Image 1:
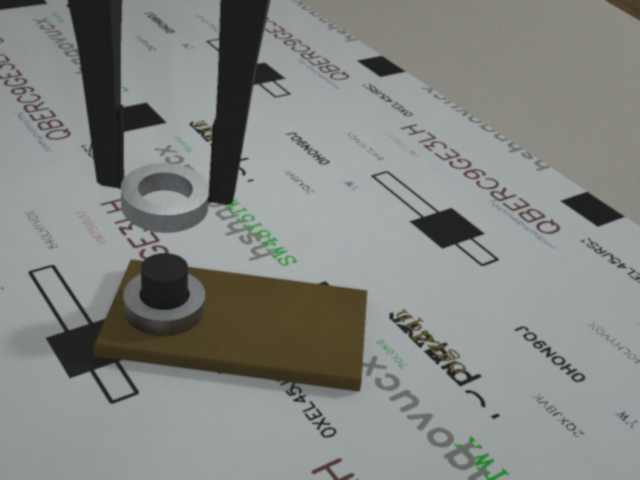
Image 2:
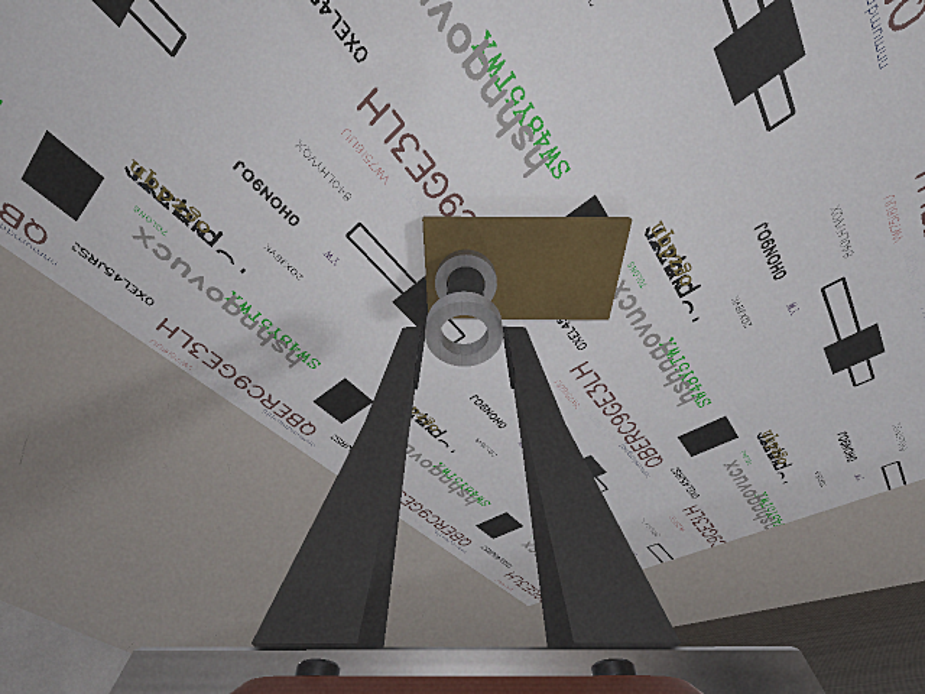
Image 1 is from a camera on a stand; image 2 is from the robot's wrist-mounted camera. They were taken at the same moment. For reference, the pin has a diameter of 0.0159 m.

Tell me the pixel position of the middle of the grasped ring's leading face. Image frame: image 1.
[165, 206]
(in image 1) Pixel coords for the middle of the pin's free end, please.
[164, 266]
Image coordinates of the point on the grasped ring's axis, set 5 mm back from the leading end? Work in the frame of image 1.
[165, 194]
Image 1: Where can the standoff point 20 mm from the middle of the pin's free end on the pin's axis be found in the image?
[164, 218]
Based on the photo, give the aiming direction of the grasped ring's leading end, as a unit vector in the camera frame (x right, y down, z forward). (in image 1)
[-0.12, 0.78, 0.62]
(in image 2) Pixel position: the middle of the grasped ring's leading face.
[464, 324]
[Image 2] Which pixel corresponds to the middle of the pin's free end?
[465, 296]
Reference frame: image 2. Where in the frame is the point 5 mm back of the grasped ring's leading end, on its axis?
[464, 332]
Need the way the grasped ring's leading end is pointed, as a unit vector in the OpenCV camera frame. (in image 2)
[0.00, -0.59, 0.81]
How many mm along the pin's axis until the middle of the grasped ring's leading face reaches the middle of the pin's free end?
24.8 mm
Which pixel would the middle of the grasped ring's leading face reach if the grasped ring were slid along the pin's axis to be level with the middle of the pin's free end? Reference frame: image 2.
[465, 296]
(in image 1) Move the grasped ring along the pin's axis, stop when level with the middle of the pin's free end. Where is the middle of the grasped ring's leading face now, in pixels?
[165, 266]
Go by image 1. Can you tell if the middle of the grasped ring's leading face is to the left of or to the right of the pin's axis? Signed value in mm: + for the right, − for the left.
0.1
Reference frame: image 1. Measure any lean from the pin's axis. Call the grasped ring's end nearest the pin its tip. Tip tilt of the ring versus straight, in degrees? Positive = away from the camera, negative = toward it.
+3.2°
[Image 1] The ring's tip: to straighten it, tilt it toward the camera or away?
Toward, by 3.2°.
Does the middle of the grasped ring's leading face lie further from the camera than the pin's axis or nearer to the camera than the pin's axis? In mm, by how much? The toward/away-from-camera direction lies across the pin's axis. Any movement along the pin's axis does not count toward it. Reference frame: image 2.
0.1 mm nearer
